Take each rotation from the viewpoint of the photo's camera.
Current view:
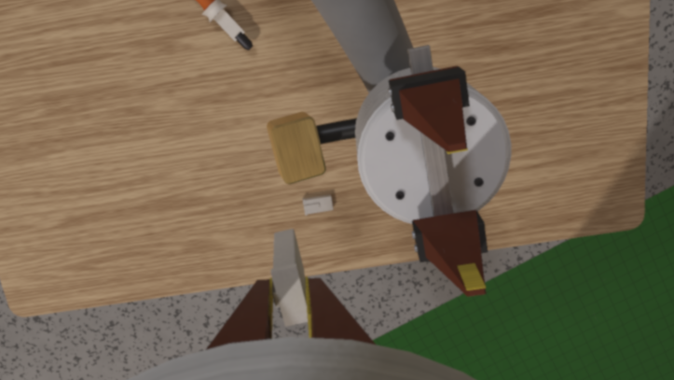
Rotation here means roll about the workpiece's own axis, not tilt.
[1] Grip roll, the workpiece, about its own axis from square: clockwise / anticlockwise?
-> anticlockwise
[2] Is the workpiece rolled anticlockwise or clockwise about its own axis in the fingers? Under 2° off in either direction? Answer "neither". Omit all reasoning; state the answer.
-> anticlockwise
